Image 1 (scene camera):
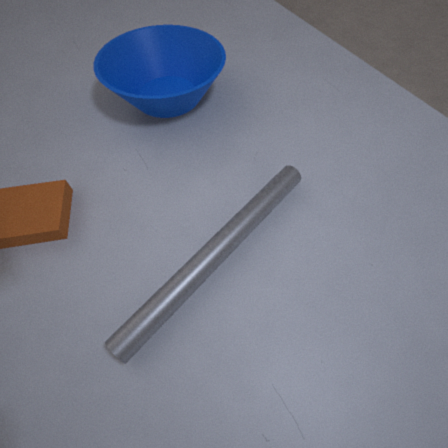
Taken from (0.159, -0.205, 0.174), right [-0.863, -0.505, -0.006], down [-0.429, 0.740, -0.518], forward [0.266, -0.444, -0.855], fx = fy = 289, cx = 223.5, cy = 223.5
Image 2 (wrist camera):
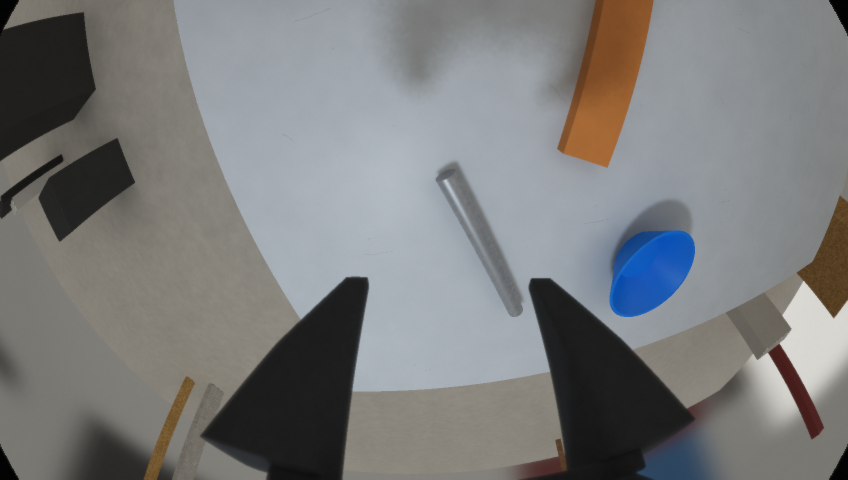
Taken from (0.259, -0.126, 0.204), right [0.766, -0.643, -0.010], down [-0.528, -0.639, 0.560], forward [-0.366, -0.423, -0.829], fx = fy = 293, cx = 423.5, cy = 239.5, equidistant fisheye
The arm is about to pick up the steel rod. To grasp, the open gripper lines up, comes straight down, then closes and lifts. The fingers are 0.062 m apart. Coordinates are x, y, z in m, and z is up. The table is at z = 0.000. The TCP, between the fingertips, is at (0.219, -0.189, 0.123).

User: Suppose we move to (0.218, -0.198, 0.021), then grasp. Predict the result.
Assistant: The fingers miss it, and close on air.
